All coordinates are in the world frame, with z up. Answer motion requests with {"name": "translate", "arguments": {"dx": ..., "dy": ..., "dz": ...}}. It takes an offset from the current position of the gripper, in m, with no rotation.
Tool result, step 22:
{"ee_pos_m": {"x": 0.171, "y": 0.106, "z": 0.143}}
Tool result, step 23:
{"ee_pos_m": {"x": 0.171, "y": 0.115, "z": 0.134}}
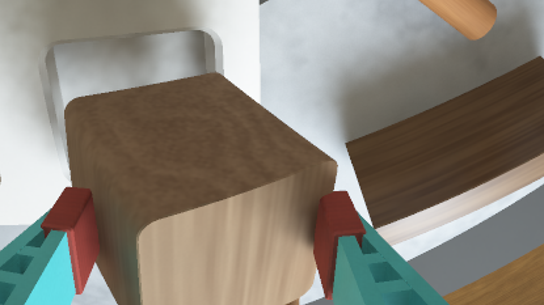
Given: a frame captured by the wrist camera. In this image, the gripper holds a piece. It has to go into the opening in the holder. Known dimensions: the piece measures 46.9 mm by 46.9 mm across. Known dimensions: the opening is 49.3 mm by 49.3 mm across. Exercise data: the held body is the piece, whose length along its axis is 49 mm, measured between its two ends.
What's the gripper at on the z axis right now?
0.134 m
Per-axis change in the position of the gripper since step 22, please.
{"x": 0.000, "y": 0.009, "z": -0.009}
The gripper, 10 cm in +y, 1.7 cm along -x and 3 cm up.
{"name": "translate", "arguments": {"dx": -0.017, "dy": 0.100, "dz": 0.030}}
